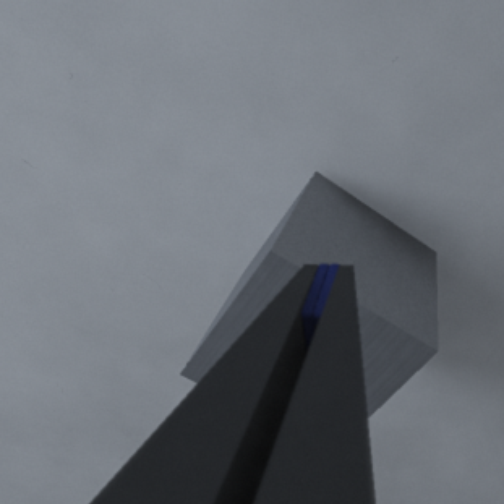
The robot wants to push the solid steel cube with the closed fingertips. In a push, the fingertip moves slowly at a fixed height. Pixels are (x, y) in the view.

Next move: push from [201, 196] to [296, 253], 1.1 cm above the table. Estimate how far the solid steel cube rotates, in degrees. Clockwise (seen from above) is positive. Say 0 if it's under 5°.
0
